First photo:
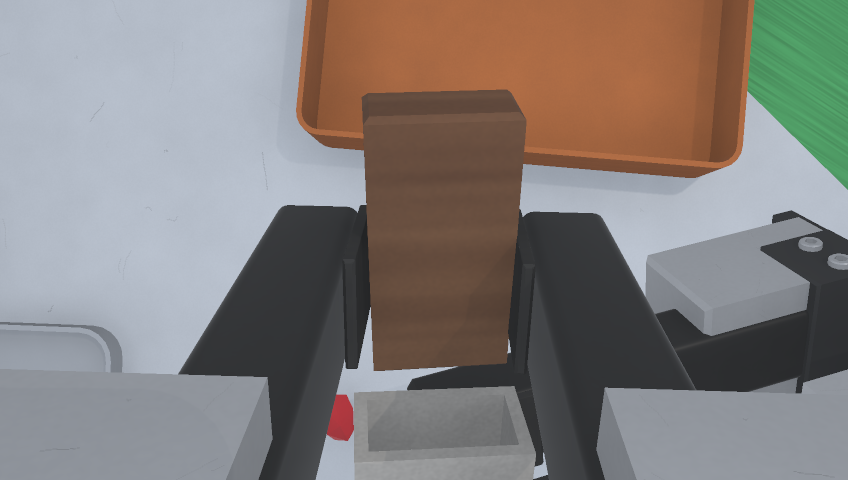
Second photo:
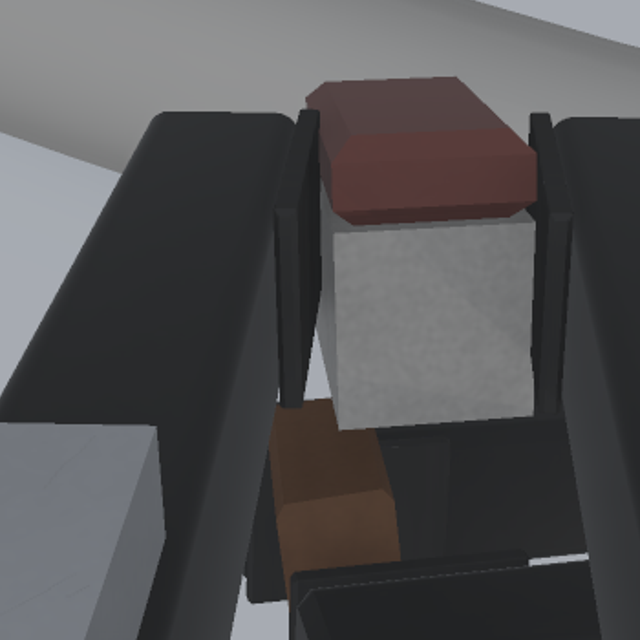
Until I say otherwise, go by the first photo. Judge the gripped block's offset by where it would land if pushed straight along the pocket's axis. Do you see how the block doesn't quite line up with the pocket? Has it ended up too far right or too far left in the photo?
It's ended up too far left.

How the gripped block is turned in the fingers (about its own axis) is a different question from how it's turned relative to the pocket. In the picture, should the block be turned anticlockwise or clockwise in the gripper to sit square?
clockwise

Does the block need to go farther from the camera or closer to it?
Closer to the camera, by 8.3 mm.

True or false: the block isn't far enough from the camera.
False

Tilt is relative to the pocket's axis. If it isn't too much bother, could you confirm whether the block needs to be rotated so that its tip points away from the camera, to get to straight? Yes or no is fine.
No
